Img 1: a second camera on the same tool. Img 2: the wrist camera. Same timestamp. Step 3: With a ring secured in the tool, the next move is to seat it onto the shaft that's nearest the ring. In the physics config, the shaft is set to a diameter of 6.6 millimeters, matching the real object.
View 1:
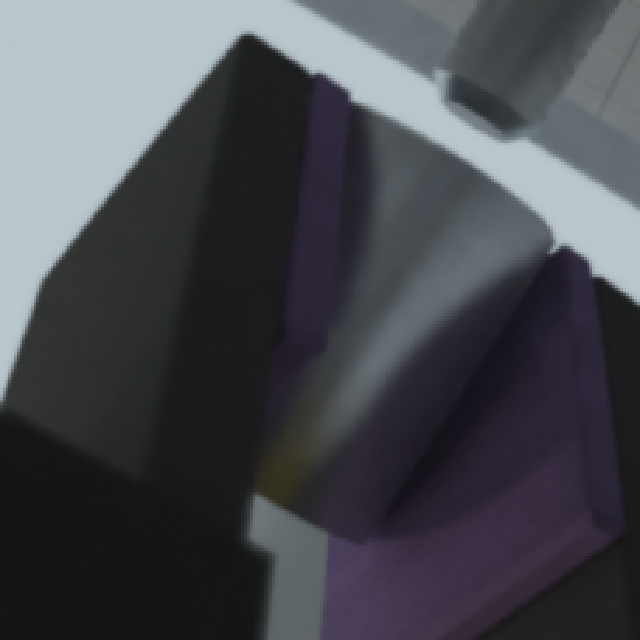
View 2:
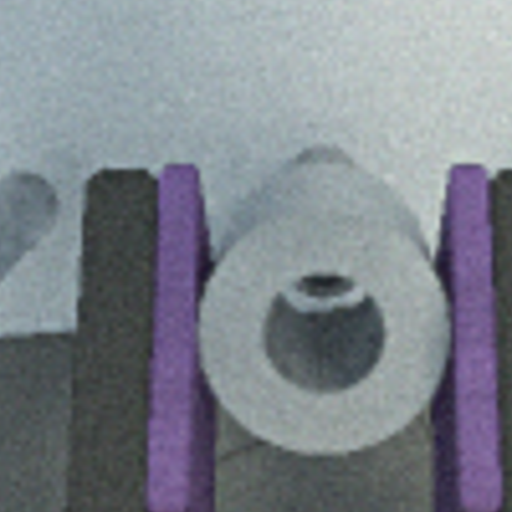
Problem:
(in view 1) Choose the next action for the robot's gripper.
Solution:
It's lined up and straight, so guide it straight on.
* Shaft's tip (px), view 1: x=473, y=120
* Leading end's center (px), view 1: x=443, y=168
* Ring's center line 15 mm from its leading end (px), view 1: x=296, y=401
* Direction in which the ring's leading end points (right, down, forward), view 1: [0.53, -0.84, -0.07]
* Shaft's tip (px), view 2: x=324, y=257
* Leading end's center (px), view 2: x=324, y=266
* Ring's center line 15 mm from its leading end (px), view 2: x=324, y=315
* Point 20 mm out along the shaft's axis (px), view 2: x=324, y=322
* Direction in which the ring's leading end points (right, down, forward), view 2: [0.00, -0.22, 0.98]
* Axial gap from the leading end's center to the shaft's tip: 3.1 mm
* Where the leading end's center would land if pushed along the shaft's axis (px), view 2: x=324, y=257
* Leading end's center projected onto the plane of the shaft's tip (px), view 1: x=473, y=120
